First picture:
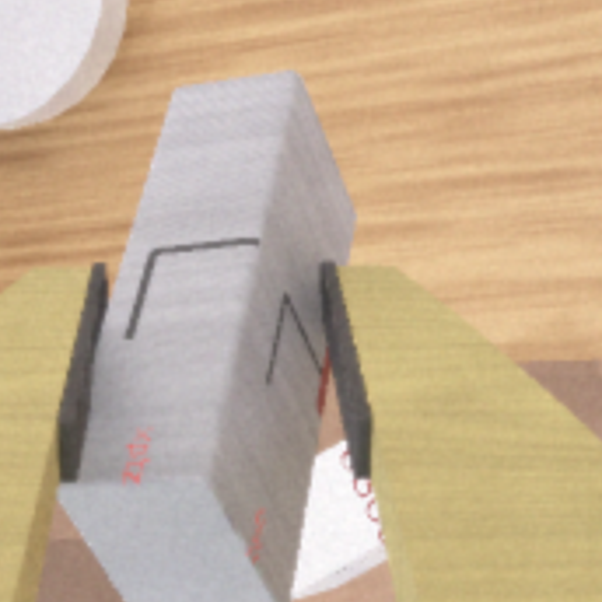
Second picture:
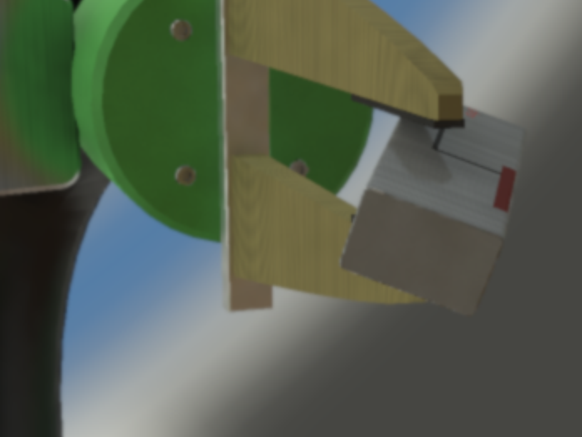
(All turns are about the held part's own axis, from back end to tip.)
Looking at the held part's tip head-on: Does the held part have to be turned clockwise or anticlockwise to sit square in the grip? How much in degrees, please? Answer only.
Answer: 19° anticlockwise

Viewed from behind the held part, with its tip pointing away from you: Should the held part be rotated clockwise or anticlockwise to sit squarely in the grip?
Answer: Clockwise

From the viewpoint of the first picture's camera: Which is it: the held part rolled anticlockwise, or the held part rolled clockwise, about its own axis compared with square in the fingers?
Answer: Anticlockwise
